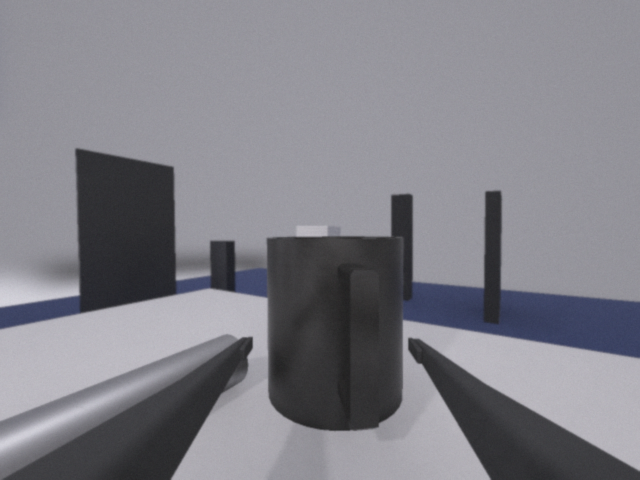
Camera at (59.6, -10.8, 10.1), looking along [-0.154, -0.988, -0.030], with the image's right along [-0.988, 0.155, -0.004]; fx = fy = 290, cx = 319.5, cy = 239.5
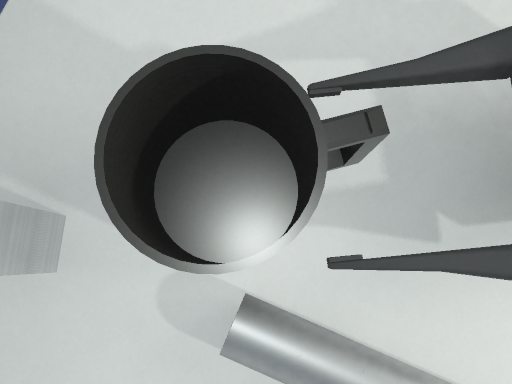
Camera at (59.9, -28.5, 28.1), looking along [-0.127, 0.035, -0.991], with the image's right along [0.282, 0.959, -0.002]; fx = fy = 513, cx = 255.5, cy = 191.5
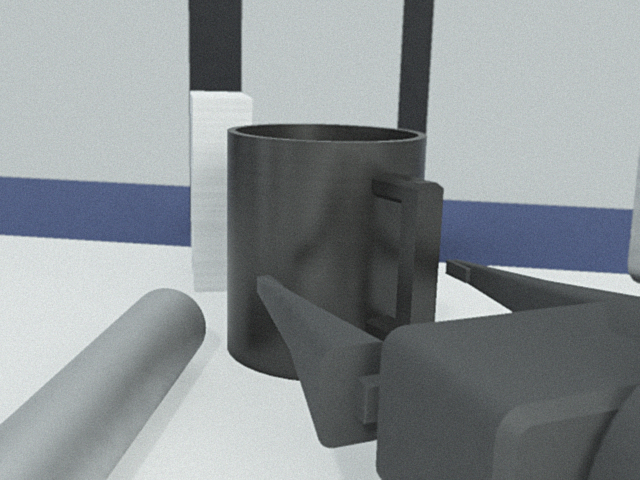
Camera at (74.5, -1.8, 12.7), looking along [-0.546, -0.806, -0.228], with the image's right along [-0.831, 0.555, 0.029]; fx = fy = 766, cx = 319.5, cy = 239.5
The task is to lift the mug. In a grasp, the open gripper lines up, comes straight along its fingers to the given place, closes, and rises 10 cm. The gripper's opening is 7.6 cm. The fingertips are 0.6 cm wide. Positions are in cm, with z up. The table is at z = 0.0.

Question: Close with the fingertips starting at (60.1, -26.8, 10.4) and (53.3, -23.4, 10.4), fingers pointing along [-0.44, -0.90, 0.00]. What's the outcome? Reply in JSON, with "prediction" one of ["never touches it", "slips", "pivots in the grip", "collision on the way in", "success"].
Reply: {"prediction": "never touches it"}
